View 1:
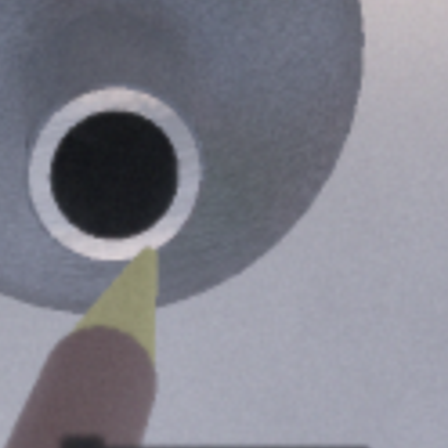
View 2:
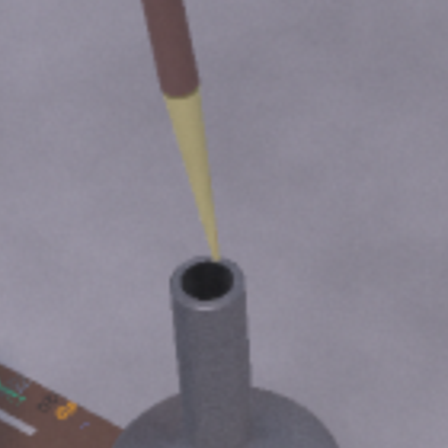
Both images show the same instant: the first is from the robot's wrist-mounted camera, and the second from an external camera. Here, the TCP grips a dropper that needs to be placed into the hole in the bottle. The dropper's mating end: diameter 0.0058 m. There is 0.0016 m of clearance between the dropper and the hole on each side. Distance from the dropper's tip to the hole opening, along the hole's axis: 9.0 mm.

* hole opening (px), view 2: (207, 280)

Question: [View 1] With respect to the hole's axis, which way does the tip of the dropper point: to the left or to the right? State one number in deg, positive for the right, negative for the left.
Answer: 6

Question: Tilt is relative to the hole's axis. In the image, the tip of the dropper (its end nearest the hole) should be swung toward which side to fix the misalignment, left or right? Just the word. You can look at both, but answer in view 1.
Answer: left
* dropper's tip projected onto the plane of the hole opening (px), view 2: (219, 296)
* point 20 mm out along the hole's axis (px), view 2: (200, 196)
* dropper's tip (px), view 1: (148, 255)
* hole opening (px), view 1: (114, 175)
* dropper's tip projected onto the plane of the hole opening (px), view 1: (144, 227)

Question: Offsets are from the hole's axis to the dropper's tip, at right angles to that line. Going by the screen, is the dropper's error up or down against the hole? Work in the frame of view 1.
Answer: The error is down on the screen.

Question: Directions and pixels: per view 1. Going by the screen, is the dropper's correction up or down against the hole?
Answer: The correction is up on the screen.
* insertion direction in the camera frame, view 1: [0.06, -0.39, 0.92]
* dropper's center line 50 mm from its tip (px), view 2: (167, 24)
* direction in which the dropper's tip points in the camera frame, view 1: [0.16, -0.36, 0.92]
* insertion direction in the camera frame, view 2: [0.01, 0.72, 0.70]
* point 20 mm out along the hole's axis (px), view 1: (119, 235)
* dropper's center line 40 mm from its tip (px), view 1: (96, 390)

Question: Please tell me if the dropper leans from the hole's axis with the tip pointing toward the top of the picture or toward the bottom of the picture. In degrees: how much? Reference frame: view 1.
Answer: down, 2 degrees

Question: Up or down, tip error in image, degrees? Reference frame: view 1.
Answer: Down 2°
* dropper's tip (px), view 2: (216, 259)
